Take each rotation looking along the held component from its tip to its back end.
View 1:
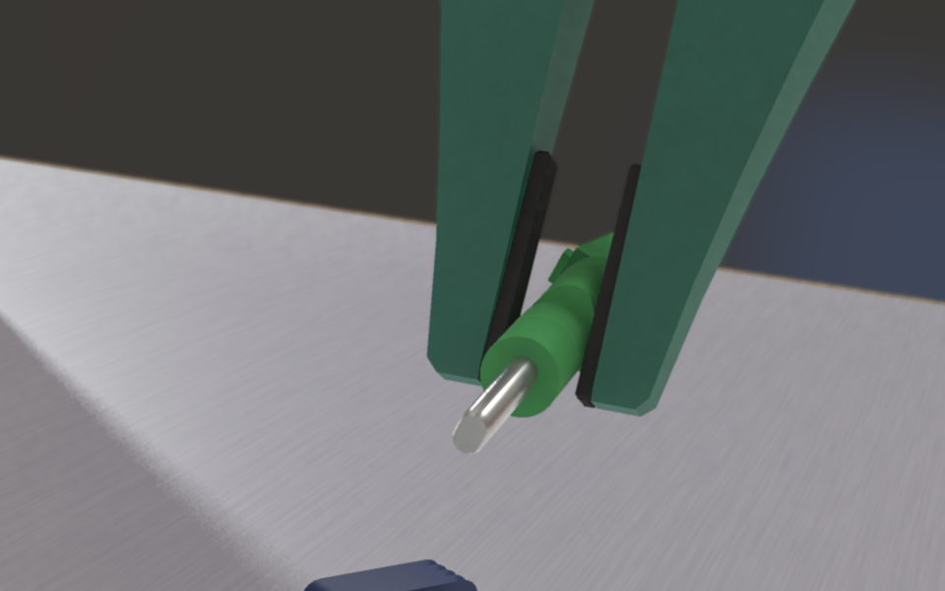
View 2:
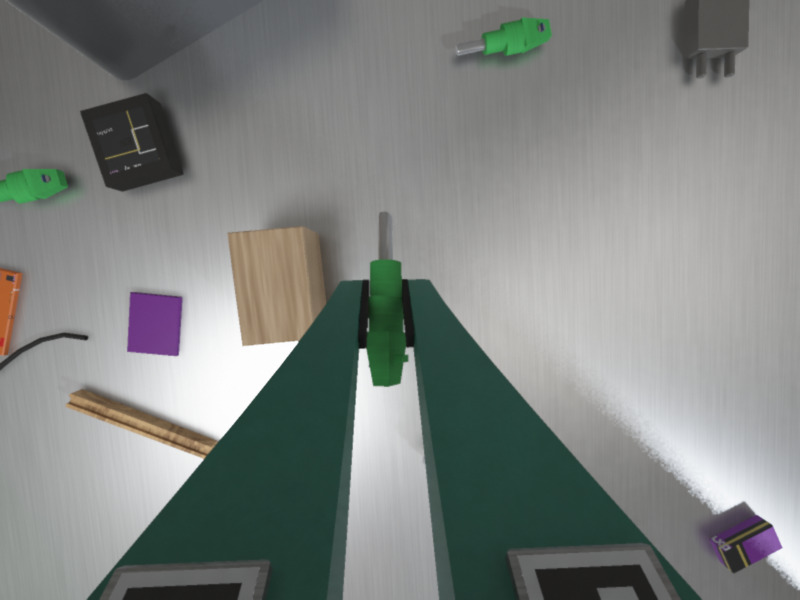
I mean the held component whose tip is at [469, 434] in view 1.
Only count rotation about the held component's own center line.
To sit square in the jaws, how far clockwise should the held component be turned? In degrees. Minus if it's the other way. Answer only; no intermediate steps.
-25
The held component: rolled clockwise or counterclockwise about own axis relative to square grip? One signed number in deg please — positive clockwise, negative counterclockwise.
+25
